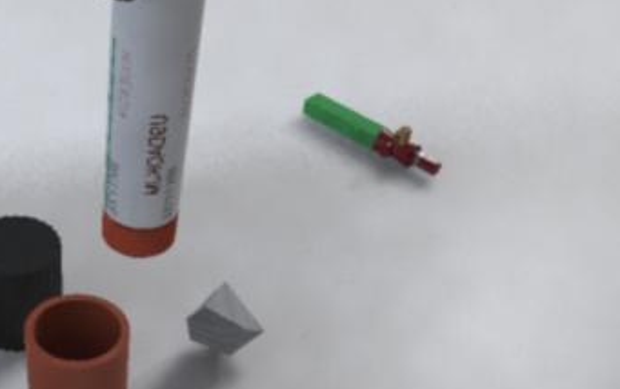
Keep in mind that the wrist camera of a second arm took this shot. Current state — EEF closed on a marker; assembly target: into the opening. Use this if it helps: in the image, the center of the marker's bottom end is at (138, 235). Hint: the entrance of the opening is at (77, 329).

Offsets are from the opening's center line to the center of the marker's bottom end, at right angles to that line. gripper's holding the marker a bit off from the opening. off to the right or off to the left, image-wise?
to the right
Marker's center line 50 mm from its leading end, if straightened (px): (150, 5)
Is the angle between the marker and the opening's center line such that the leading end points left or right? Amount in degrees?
Left, 1 degree
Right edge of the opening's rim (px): (121, 330)
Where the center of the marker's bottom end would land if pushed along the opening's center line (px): (133, 325)
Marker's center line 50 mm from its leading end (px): (157, 14)
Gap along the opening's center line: 26 mm
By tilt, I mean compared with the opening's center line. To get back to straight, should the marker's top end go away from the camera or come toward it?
Away
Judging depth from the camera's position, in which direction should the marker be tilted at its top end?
Away from the camera's position
